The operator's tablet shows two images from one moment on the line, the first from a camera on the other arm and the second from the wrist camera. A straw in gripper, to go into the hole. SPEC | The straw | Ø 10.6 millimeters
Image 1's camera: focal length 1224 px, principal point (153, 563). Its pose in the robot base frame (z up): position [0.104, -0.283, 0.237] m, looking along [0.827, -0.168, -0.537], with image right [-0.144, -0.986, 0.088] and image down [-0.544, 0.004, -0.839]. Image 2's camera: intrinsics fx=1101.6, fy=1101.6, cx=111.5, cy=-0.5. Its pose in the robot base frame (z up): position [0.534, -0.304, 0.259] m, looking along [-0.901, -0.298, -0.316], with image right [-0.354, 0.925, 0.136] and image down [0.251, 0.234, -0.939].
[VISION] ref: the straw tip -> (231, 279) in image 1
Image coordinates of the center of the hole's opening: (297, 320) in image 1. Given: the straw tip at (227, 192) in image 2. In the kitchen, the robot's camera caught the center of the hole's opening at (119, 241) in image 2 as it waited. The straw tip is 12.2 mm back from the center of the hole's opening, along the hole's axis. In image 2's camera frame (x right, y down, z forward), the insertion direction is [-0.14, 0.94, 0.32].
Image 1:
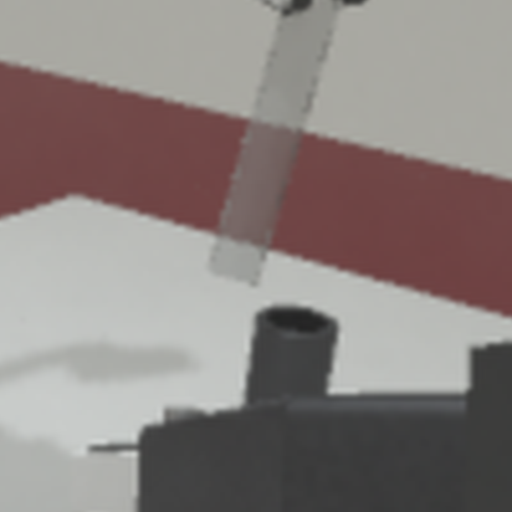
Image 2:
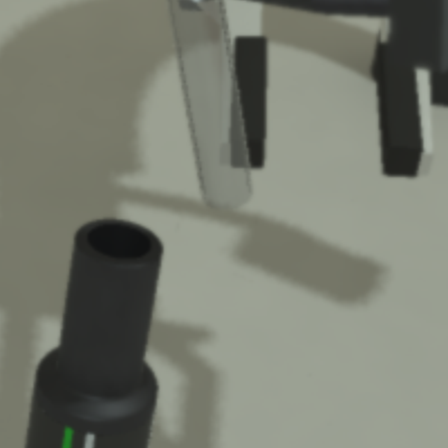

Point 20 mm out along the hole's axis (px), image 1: (312, 227)
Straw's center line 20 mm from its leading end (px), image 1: (261, 177)
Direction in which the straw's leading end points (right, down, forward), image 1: [-0.27, 0.93, 0.25]
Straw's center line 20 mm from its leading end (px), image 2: (213, 111)
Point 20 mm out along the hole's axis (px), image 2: (133, 152)
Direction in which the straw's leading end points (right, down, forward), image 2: [0.18, 0.87, 0.46]
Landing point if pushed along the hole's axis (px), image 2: (217, 245)
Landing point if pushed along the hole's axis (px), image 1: (224, 336)
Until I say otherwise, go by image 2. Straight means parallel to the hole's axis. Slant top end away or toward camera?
away
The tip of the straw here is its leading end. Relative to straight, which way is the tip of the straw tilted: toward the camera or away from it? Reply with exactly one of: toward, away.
away
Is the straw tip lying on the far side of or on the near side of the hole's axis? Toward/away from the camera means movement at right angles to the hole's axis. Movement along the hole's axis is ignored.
Far side
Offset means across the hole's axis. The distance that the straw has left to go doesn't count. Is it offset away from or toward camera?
Away
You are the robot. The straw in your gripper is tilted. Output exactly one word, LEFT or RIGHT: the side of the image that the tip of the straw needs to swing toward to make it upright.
LEFT
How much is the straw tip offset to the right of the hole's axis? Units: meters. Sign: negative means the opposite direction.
0.0198
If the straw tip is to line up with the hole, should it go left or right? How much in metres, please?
0.0198 m left
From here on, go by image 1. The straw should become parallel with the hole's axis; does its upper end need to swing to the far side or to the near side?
Near side
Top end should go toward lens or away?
toward
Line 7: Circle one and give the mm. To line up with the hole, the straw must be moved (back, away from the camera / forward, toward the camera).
Back, away from the camera, 14.6 mm
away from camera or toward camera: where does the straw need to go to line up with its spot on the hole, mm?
away from camera, 14.6 mm
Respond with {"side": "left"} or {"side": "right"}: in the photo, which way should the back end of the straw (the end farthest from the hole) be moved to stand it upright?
{"side": "left"}
